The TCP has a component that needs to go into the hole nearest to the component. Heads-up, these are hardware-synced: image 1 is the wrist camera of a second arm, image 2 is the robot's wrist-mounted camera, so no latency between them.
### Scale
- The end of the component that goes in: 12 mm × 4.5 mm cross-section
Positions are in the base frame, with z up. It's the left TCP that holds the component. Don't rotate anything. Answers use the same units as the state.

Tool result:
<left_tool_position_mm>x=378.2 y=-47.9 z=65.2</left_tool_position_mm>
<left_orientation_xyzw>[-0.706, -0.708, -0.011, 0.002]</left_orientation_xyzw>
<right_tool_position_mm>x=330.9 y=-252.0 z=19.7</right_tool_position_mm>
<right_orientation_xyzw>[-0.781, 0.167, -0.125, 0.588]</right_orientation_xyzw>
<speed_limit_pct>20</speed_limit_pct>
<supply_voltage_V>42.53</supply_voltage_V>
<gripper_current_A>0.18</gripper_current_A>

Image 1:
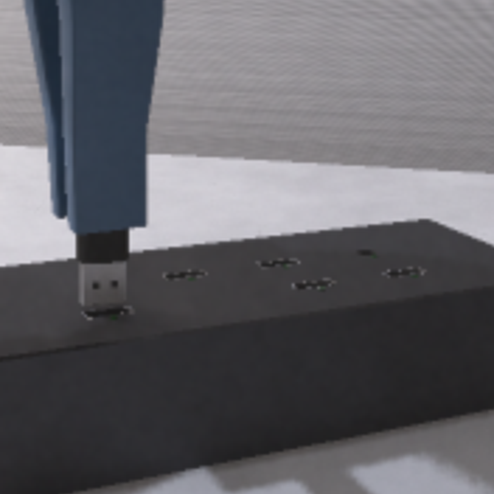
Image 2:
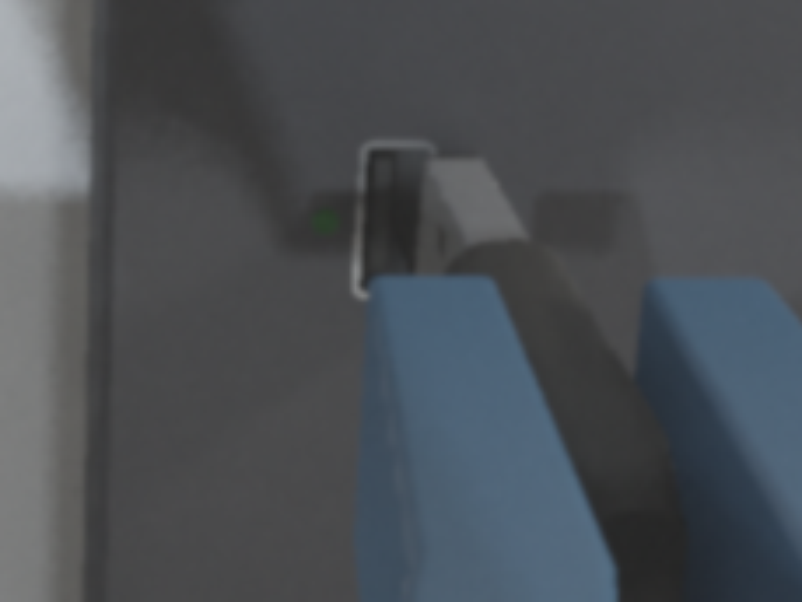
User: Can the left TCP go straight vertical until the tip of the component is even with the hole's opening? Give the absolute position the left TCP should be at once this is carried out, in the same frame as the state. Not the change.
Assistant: x=378.2 y=-47.9 z=63.7
